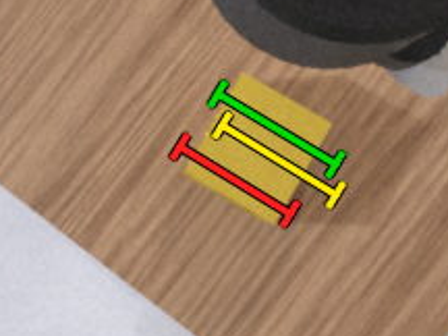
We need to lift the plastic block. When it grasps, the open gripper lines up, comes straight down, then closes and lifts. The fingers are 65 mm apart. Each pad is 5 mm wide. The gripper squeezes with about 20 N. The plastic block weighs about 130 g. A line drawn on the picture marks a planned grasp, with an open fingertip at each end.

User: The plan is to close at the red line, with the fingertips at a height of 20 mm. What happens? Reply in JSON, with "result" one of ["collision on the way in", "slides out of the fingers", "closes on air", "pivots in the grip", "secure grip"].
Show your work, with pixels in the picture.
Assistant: Open fingertips: [179, 146] and [290, 214]
Way in: clear.
The fingers overlap it by 34 mm from their tips.
Width at the pads: 49 mm
Once gripped, the pads press on it head-on.
Weight: about 130 g
Center of mass: [253, 150], 18 mm horizontally from the middle of where it's gripped
The pads can hold that.
Answer: {"result": "secure grip"}
